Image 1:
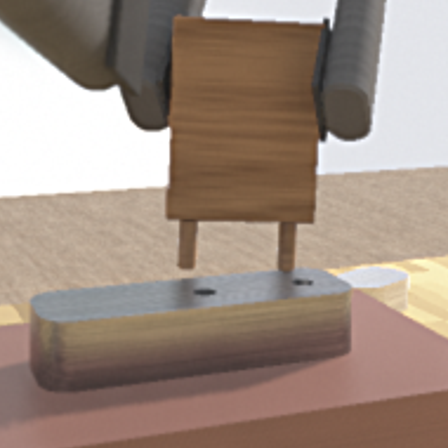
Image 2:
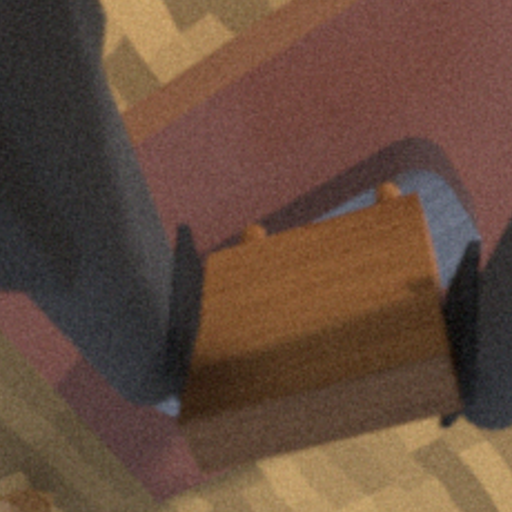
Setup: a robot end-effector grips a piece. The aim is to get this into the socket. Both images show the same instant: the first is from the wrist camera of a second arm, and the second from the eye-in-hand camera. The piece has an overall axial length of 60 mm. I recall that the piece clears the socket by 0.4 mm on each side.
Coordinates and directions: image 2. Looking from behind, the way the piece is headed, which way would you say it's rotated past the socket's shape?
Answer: Clockwise.
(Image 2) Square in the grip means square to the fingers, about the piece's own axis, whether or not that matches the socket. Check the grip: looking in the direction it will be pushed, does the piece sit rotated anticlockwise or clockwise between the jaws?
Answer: It sits rotated anticlockwise between the jaws.
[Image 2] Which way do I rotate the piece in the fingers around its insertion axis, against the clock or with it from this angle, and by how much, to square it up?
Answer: With the clock, 21°
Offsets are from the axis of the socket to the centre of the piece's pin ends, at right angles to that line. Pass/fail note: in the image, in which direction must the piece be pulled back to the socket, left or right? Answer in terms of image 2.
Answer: Right
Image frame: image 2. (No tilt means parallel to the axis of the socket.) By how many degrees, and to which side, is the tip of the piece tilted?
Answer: 2° to the left
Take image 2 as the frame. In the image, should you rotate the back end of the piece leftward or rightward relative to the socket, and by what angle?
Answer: Leftward, 2°
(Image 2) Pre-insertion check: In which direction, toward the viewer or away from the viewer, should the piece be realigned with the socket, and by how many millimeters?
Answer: Away from the viewer, 11.4 mm
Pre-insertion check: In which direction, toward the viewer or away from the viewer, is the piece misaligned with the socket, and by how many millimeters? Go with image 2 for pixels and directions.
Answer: Toward the viewer, 11.4 mm
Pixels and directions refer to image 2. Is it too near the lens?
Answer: Yes
